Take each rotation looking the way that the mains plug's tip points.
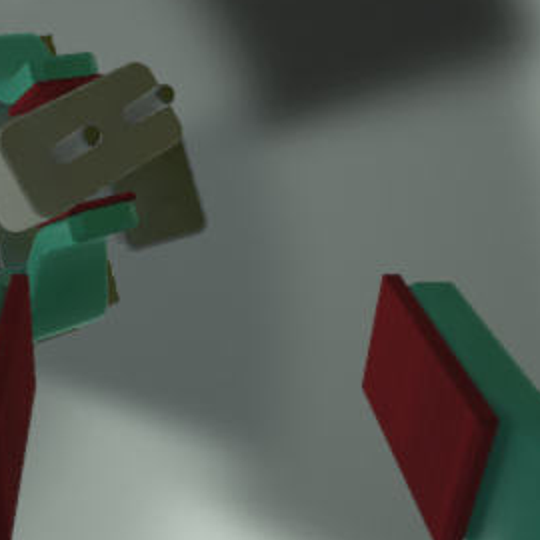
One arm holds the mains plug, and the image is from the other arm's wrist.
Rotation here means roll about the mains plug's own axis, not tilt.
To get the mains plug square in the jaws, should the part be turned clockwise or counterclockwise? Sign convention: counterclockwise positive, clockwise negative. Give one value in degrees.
16.6

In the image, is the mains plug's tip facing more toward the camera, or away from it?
toward
